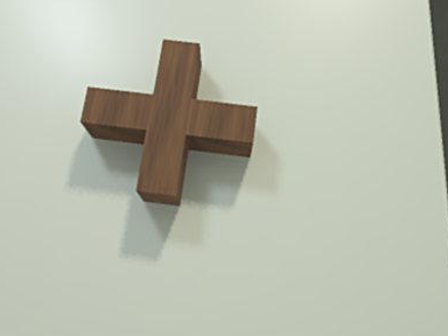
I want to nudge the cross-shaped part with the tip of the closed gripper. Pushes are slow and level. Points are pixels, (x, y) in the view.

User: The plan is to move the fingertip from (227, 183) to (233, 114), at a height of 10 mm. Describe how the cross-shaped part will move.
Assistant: It slides, and turns counterclockwise by about 30° (seen from above).
